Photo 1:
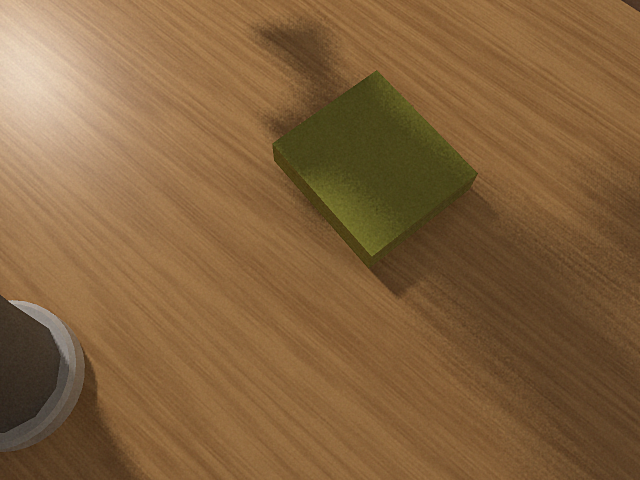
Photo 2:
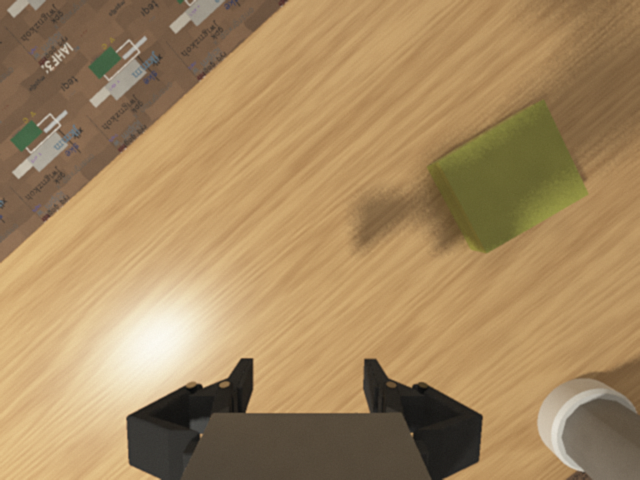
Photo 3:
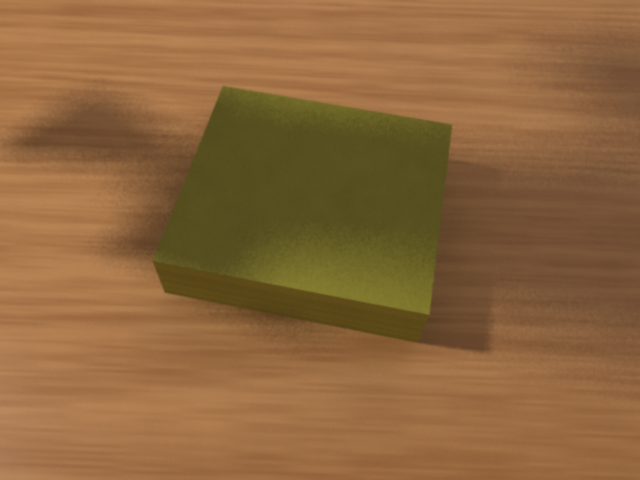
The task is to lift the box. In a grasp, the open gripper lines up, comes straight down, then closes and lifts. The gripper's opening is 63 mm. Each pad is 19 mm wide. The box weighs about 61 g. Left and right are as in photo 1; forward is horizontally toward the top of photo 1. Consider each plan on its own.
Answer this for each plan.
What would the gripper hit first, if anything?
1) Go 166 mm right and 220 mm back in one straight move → Nothing
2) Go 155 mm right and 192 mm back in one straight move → Nothing
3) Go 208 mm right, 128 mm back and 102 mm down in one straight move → The box
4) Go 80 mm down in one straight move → Nothing
